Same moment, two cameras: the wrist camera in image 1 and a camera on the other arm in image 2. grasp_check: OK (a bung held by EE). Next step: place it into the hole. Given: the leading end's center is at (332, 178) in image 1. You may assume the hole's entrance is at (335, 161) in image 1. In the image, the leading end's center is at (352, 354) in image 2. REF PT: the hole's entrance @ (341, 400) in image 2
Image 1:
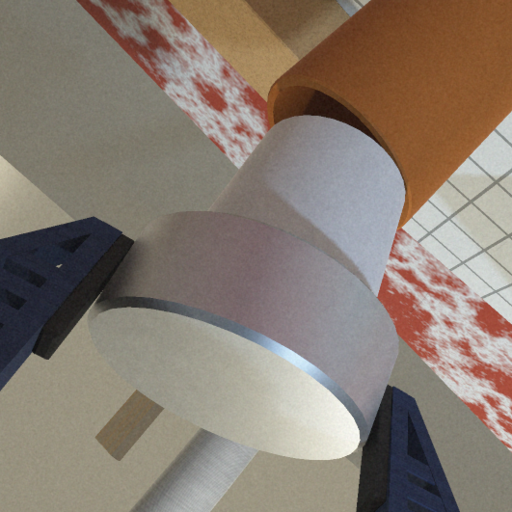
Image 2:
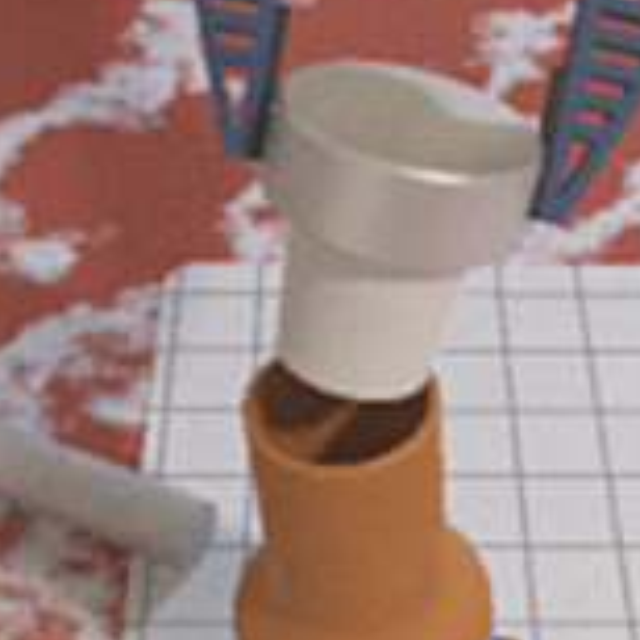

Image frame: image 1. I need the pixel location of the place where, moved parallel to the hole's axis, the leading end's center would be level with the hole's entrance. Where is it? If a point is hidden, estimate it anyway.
(352, 158)
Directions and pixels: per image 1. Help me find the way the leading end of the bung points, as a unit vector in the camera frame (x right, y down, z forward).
[0.32, -0.82, 0.48]
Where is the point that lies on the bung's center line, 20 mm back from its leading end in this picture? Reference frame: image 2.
(376, 258)
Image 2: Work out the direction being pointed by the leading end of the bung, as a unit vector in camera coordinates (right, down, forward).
[-0.22, 0.81, 0.55]
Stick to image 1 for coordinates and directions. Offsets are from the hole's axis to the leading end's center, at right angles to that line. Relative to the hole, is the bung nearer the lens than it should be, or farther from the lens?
Nearer
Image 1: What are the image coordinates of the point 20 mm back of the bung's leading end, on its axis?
(291, 260)
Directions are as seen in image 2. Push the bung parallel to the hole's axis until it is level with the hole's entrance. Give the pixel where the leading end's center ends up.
(354, 378)
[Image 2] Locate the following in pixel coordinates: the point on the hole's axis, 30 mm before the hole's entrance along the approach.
(327, 273)
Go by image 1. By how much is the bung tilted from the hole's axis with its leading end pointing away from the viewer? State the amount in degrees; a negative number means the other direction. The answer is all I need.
14
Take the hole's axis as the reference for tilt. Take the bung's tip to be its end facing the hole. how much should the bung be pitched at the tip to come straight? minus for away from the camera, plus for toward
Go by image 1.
+14°
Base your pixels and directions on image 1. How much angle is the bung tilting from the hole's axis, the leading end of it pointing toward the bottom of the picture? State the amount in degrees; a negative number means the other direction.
-15
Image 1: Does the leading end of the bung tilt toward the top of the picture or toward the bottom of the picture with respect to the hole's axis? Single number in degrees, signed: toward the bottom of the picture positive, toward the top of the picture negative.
-15
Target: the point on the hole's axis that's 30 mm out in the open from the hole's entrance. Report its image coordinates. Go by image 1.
(229, 262)
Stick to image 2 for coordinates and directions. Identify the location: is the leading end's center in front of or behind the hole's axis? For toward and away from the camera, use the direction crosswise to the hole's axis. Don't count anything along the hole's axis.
Behind
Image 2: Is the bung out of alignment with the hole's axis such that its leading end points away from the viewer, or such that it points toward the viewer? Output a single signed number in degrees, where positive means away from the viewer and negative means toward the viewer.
-11
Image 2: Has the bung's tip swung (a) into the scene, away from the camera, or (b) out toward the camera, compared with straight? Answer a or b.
b
